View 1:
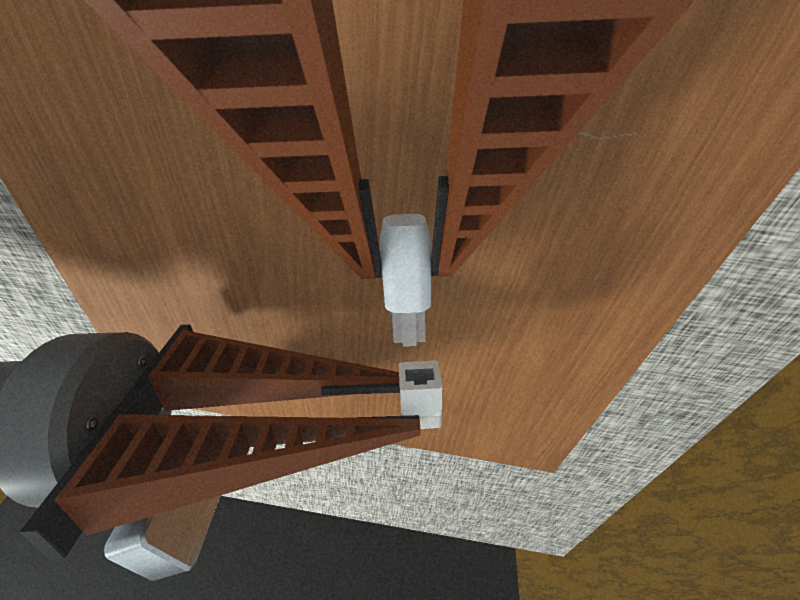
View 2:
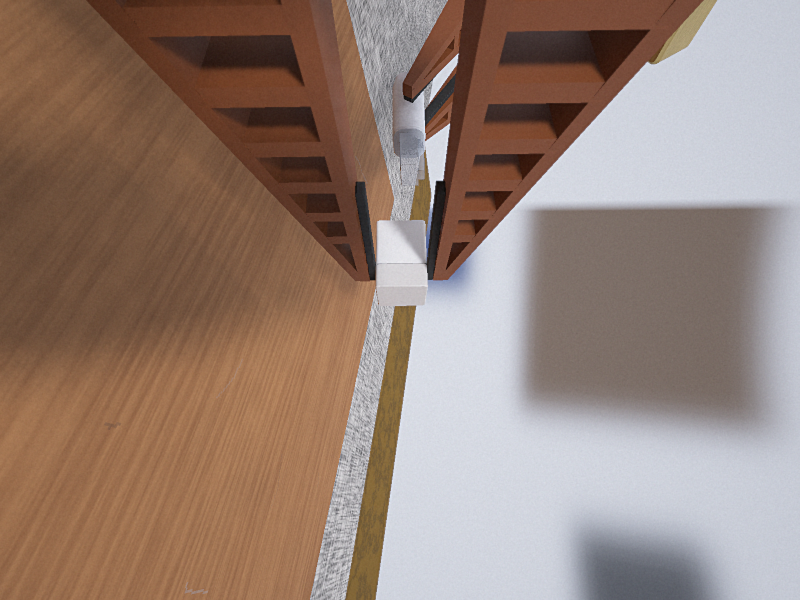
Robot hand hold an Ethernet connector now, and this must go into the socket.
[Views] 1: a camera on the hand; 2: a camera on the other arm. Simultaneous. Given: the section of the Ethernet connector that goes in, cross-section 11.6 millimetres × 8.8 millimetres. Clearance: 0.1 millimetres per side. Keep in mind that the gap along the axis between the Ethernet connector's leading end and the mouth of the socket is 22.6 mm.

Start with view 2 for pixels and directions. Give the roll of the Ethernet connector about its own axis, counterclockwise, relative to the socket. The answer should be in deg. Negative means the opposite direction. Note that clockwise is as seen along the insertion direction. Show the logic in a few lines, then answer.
Across its leading end, its midline runs from (397, 176) to (421, 175)
Matched to the socket, that would run from (397, 175) to (421, 175)
So it's rolled about 2° clockwise
Answer: -2

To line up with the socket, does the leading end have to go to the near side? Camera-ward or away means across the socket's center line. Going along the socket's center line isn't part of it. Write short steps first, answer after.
View 2: leading end at (409, 175), socket at (400, 234)
View 1: leading end at (409, 337), socket at (419, 374)
Let g be the gap along the axis, d the offset away from view 2's camera, and s the offset to the right in view 2
s ≈ 3.5 mm
In view 2 it looks 21.1 mm out along the axis: 0.85 g - 0.53 d + 0.01 s = 21.1
In view 1 it looks -3.6 mm across the axis (right is positive): 1.0 d + 0.05 s = -3.6
Solving: g = 22.4 mm, d = -3.8 mm
Answer: No
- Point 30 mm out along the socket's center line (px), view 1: (418, 315)
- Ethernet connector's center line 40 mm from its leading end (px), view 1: (404, 237)
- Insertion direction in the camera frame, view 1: [0.04, 0.84, 0.53]
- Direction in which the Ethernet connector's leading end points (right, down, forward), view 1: [0.05, 0.84, 0.54]
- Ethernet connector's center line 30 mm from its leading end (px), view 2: (408, 114)
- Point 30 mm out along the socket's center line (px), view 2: (400, 167)
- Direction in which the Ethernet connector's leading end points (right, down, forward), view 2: [0.01, 0.93, -0.37]
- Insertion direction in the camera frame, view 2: [0.01, 0.93, -0.38]
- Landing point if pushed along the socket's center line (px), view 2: (410, 228)
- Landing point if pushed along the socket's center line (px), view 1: (411, 381)
